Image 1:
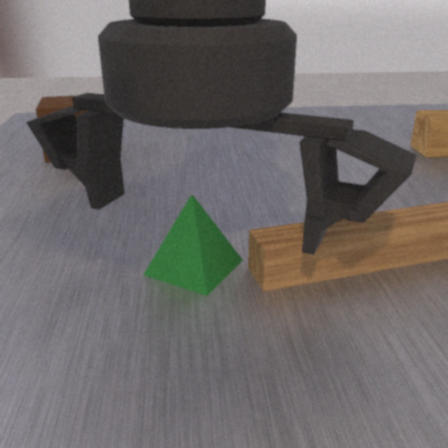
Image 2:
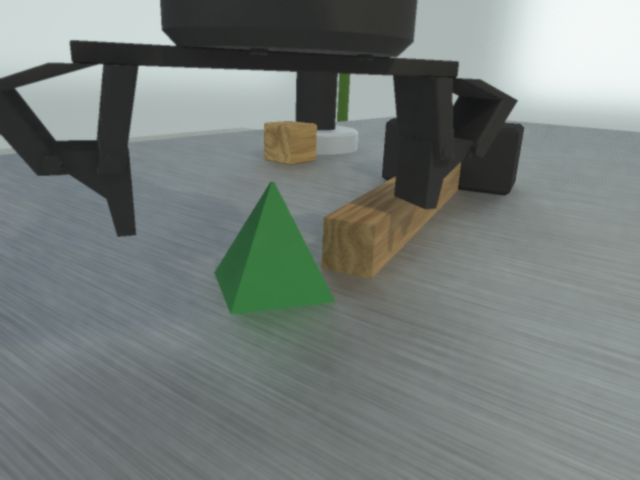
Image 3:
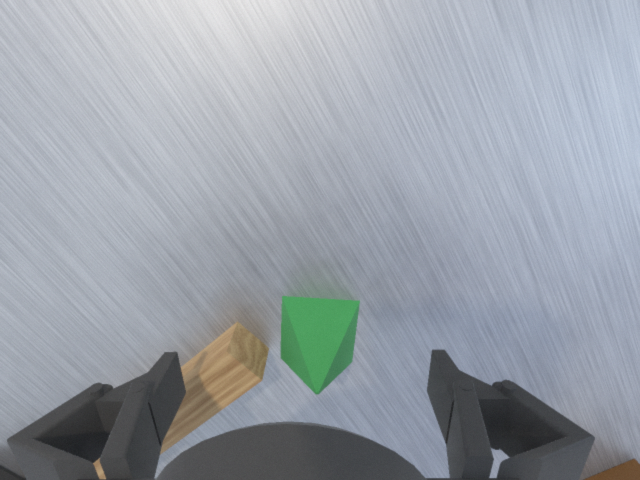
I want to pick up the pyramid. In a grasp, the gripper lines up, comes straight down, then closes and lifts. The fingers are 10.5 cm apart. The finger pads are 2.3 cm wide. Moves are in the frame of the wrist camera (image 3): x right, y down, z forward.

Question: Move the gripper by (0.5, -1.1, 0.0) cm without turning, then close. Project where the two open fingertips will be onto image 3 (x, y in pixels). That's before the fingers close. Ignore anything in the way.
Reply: (194, 348) and (442, 346)

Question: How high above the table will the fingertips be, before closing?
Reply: 2.5 cm

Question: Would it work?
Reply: Yes
